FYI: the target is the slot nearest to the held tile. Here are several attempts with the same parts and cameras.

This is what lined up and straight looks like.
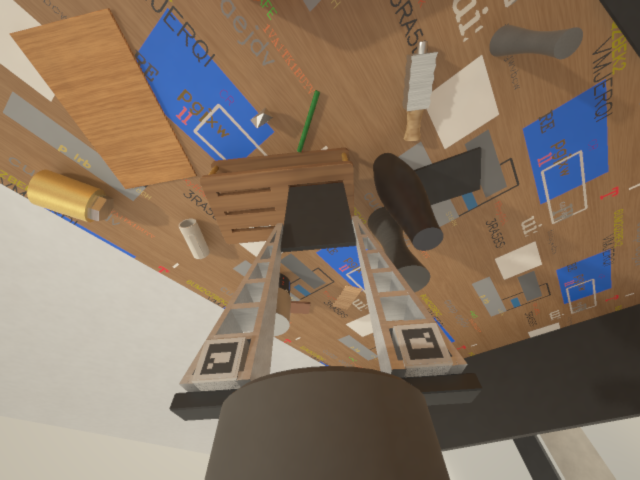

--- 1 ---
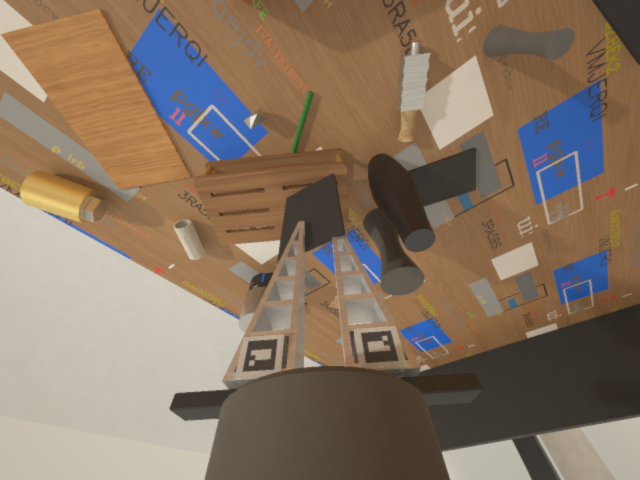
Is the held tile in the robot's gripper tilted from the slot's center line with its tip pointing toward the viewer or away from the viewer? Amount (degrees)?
0.0°
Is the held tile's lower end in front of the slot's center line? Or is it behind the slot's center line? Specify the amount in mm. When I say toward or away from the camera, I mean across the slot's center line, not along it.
behind, 0.2 mm
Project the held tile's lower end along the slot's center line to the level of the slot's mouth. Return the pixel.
x=310, y=185
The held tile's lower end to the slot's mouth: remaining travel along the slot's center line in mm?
2.4 mm

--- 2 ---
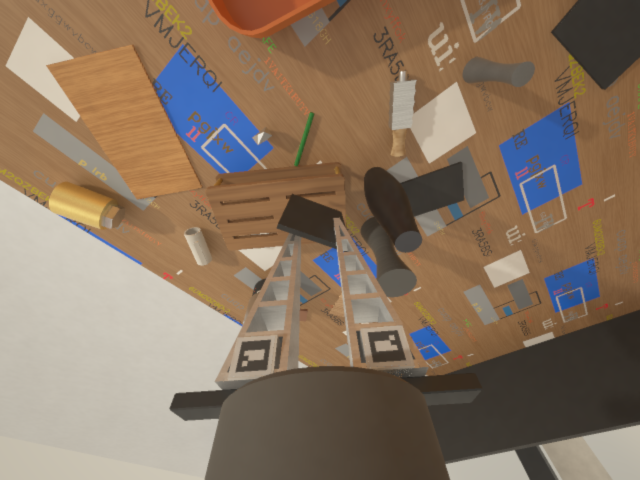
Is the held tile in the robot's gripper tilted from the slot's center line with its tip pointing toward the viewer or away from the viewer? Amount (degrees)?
away, 13.1°
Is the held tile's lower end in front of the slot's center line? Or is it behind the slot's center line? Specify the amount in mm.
in front, 0.6 mm
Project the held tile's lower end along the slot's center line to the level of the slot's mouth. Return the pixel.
x=316, y=194
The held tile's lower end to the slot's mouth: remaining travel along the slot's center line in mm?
21.3 mm

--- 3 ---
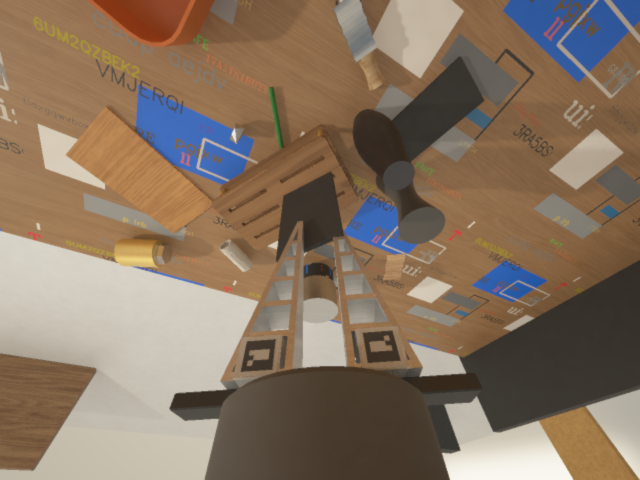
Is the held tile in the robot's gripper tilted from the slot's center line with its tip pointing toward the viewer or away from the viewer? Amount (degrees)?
toward, 1.9°
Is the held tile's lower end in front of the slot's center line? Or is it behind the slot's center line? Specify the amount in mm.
behind, 3.5 mm
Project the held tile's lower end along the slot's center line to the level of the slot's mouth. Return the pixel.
x=307, y=173
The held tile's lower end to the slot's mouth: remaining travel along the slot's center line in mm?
25.5 mm
